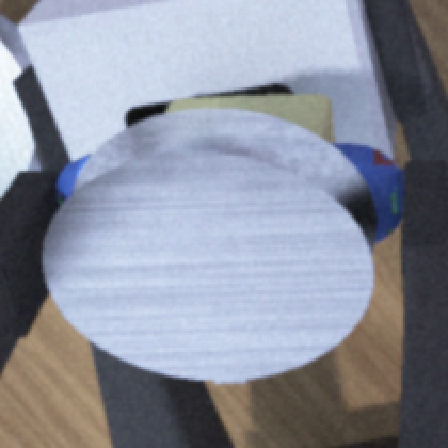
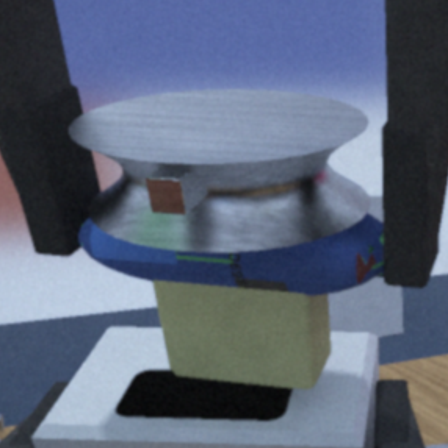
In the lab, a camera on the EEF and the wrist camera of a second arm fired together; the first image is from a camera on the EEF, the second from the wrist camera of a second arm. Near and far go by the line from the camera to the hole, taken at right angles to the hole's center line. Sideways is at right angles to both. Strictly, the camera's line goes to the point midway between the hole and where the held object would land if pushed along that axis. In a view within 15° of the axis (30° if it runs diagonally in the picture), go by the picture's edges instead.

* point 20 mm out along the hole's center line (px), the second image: [192, 307]
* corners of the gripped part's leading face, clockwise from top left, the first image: [174, 98], [327, 93], [333, 152], [184, 157]
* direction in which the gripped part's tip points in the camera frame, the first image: [-0.01, -0.51, 0.86]
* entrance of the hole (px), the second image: [207, 393]
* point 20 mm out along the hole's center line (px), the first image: [197, 185]
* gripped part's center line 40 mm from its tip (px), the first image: [219, 242]
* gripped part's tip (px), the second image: [252, 365]
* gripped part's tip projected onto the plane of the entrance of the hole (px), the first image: [258, 113]
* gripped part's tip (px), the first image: [254, 125]
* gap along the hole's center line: 5.4 mm
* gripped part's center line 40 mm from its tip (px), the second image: [227, 171]
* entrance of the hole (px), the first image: [216, 133]

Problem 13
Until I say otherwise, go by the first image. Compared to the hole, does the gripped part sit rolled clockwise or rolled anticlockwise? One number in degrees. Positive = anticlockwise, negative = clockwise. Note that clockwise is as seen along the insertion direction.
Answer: -8

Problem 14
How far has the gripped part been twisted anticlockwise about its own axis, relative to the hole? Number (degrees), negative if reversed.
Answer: -8

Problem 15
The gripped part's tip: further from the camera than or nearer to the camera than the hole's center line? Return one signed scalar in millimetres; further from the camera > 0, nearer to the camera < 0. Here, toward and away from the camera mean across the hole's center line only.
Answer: -7.3
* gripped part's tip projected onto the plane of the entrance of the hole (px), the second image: [255, 386]
